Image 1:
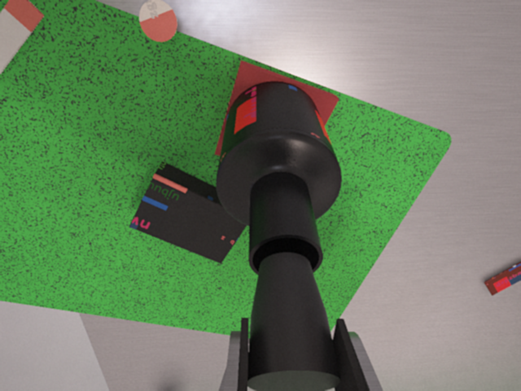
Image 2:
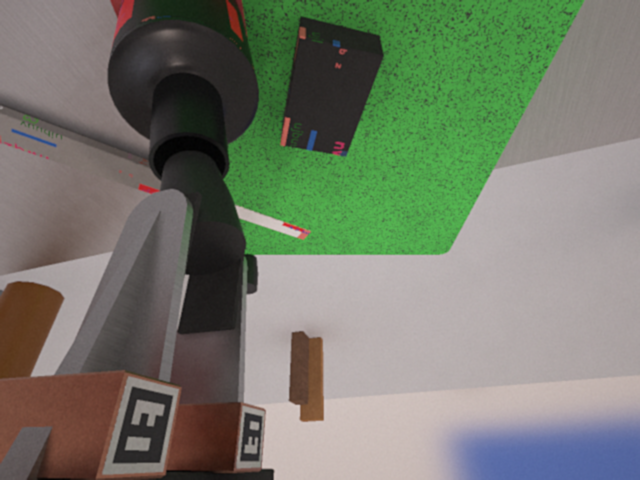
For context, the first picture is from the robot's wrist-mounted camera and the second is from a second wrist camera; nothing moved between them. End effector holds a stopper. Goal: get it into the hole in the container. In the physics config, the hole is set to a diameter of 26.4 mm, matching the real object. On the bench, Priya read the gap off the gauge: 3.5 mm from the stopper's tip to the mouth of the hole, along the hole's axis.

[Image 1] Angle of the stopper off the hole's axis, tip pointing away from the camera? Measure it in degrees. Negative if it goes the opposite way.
-5.2
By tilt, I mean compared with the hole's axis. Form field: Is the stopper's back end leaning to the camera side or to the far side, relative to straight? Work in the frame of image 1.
The back end leans 5.2° to the far side.
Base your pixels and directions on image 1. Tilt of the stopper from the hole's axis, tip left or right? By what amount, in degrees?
1.0° right
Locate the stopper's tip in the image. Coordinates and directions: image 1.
x=284, y=266
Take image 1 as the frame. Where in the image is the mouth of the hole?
x=285, y=260
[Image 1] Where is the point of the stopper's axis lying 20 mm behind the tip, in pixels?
x=288, y=318
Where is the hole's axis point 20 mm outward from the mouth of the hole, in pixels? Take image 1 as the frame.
x=290, y=307
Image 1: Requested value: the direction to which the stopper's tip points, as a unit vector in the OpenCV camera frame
[0.00, -0.71, 0.71]
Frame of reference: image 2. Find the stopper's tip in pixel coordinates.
x=191, y=171
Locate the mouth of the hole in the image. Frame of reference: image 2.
x=190, y=164
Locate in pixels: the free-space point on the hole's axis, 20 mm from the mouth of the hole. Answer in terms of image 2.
x=191, y=201
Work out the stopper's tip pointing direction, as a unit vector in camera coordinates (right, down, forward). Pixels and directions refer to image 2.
[-0.31, -0.76, 0.57]
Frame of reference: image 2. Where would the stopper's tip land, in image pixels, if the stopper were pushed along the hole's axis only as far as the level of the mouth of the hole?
x=190, y=165
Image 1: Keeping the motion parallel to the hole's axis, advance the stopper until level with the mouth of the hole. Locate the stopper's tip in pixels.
x=284, y=259
